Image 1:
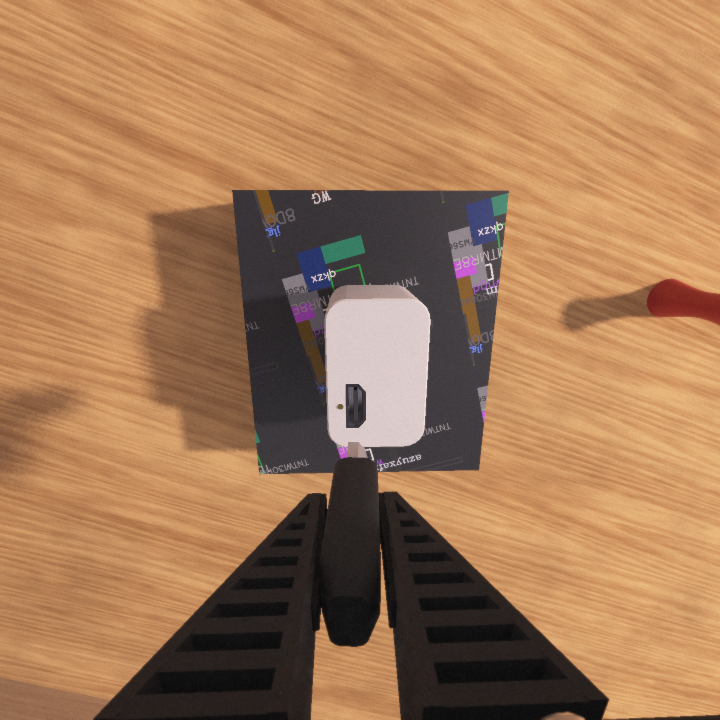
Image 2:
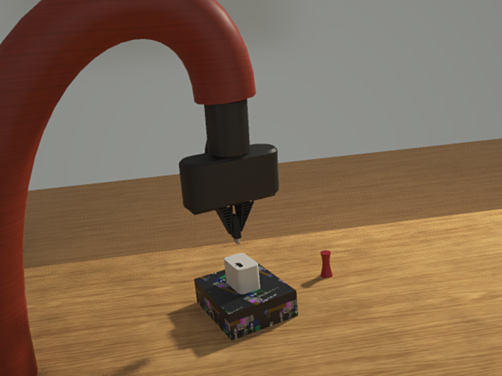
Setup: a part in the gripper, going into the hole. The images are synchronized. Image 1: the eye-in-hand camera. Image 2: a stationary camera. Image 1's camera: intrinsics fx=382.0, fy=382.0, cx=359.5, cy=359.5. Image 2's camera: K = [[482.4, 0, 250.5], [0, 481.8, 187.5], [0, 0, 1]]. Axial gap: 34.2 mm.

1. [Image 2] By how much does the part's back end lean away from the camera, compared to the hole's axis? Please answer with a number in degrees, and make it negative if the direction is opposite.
-1
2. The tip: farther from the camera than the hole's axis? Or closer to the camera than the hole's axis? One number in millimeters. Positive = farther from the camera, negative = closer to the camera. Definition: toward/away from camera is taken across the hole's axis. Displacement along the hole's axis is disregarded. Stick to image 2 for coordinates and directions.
-1
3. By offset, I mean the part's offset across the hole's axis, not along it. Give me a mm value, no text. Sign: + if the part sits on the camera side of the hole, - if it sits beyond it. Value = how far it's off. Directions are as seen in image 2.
1
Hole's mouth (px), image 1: (355, 406)
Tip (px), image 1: (357, 465)
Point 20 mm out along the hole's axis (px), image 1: (357, 434)
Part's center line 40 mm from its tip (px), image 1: (349, 605)
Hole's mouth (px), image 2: (239, 264)
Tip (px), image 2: (237, 243)
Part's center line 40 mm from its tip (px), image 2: (233, 216)
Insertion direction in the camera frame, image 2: [0.08, 0.96, 0.28]
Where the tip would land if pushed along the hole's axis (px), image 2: (239, 265)
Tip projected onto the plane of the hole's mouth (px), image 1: (355, 409)
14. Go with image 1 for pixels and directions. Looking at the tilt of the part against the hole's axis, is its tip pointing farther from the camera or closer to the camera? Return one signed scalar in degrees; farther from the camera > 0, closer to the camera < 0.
0
